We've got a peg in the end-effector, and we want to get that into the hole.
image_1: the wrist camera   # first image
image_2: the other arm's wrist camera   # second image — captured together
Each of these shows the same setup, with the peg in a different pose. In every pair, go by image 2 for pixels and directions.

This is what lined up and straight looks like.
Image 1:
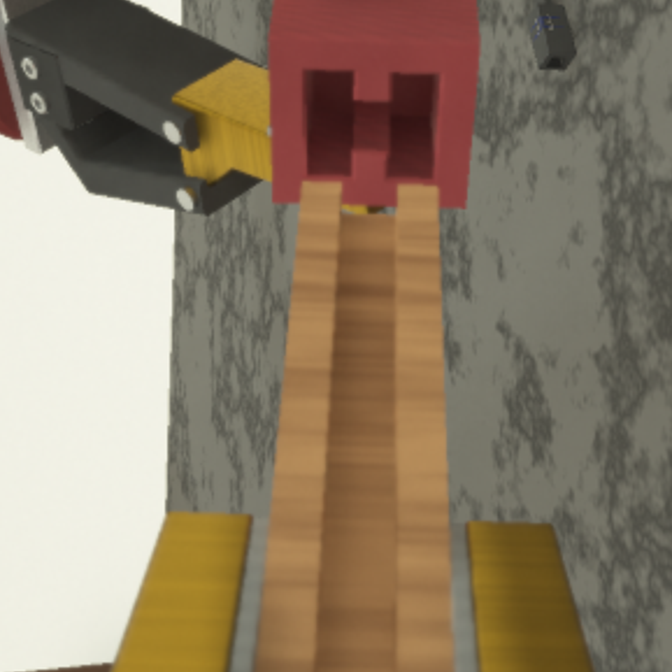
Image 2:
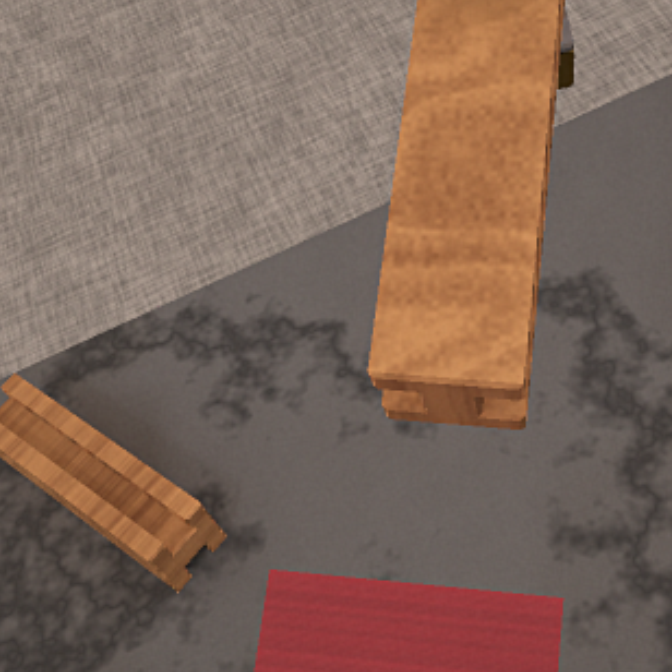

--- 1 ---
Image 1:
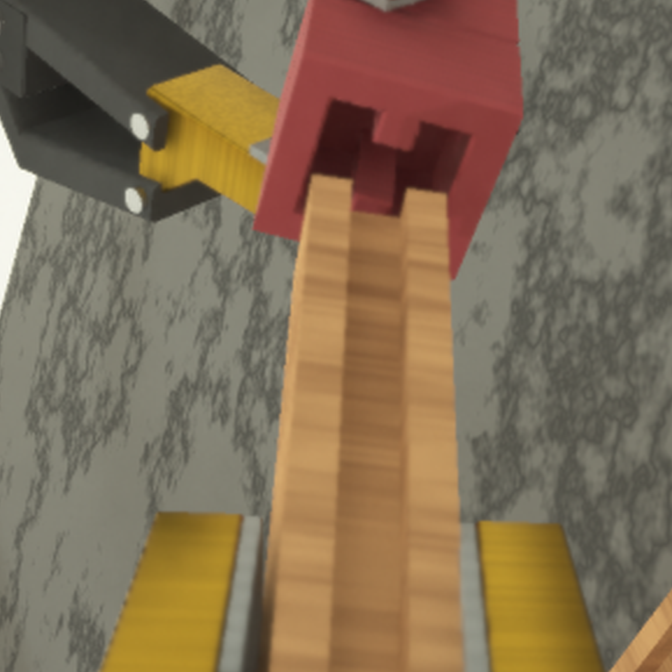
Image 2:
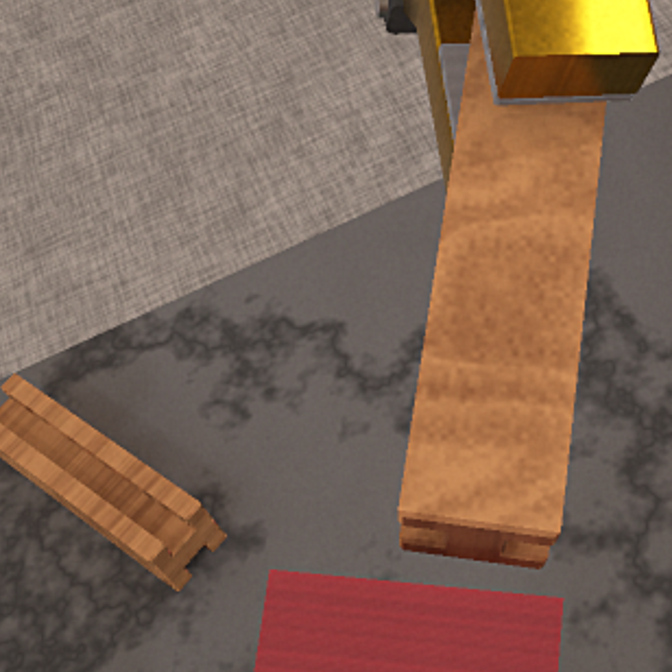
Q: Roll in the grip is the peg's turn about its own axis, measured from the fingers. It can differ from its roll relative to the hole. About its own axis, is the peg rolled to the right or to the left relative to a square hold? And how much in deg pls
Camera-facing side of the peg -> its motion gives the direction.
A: 8° left
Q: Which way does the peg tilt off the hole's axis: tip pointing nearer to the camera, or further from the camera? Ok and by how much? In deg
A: 3° nearer
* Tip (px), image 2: [474, 544]
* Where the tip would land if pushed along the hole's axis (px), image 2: [468, 607]
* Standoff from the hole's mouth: 0.72 cm

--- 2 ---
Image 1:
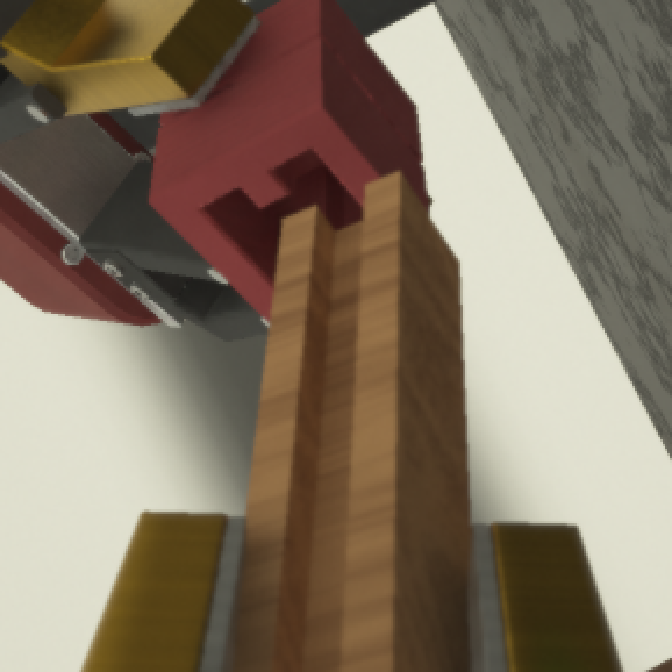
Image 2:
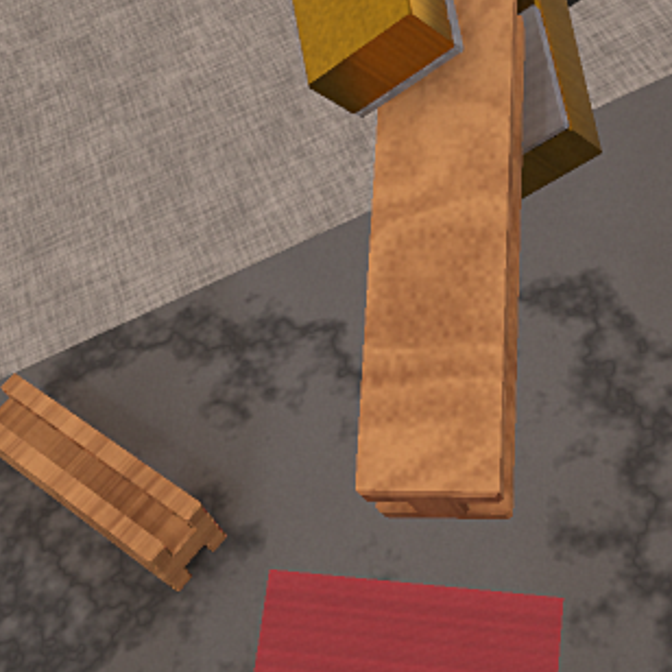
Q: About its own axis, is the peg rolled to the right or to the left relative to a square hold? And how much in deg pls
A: 30° right
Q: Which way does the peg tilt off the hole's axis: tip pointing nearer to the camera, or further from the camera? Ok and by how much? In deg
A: 2° further
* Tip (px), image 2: [437, 508]
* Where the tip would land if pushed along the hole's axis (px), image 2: [425, 618]
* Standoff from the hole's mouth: 1.40 cm

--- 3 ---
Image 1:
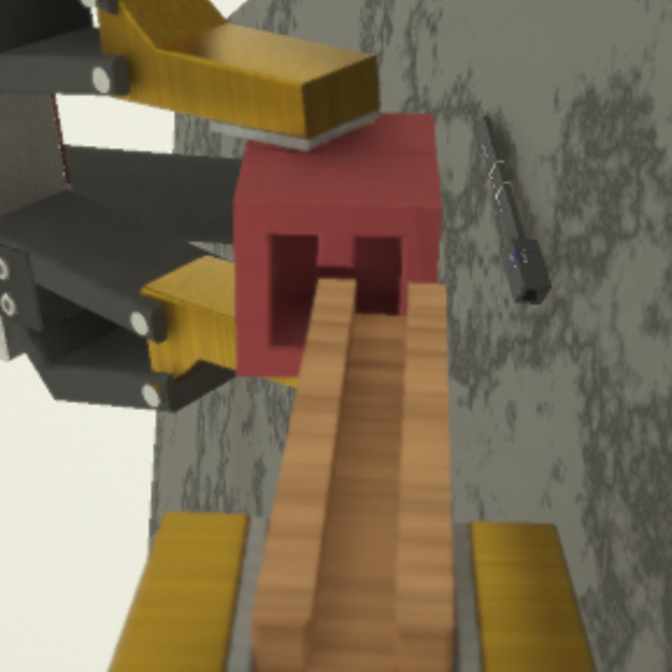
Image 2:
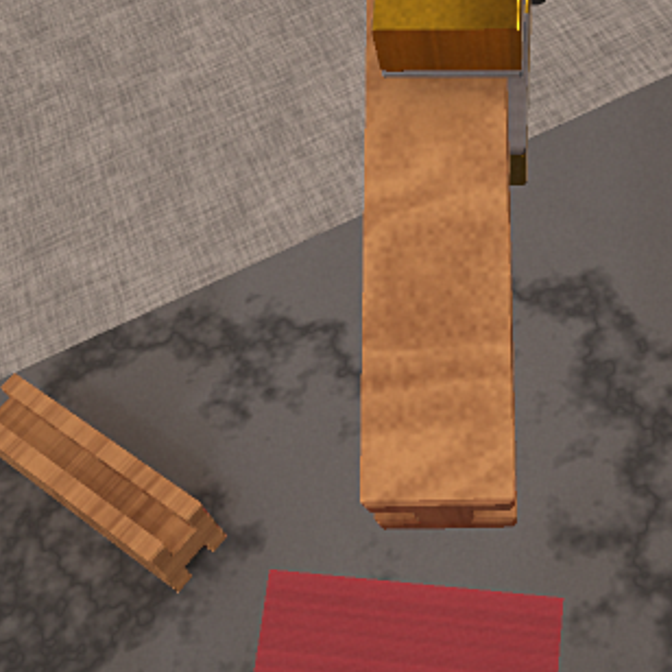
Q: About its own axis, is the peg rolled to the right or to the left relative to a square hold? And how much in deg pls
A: 0°
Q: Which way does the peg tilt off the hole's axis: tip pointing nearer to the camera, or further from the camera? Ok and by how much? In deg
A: 2° further
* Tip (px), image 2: [442, 517]
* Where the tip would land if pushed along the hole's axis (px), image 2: [432, 611]
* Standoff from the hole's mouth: 1.13 cm

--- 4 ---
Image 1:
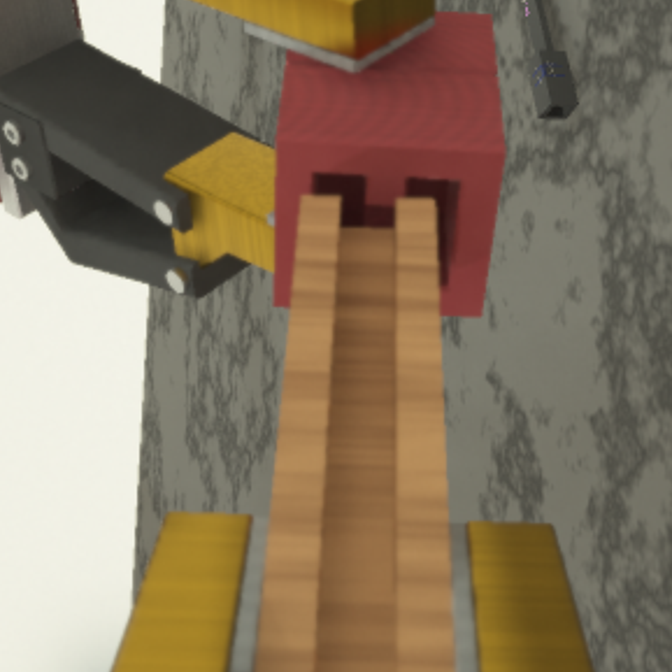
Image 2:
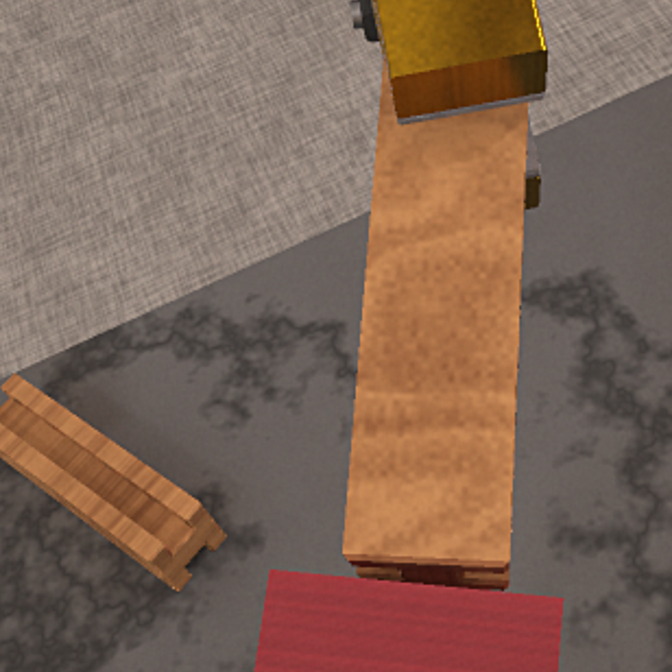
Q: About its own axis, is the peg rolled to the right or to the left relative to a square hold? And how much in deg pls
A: 0°
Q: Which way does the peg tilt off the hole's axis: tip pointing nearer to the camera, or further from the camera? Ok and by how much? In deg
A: 0°
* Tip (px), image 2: [430, 576]
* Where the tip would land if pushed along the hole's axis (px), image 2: [427, 601]
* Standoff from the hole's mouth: 0.28 cm

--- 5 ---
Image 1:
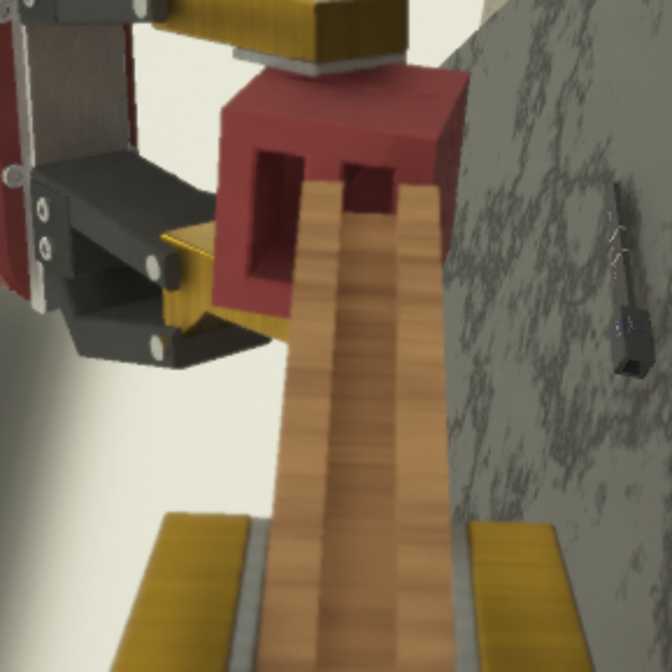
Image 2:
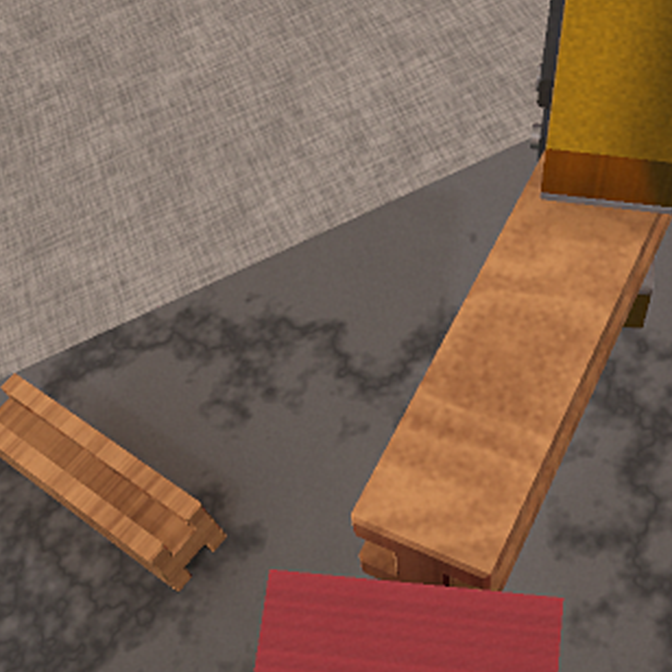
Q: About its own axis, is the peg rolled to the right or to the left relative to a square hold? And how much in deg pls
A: 1° left
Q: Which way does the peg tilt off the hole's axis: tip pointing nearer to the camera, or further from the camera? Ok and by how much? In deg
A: 10° nearer
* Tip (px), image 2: [419, 575]
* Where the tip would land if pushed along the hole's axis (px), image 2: [415, 611]
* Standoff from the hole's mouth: 0.43 cm
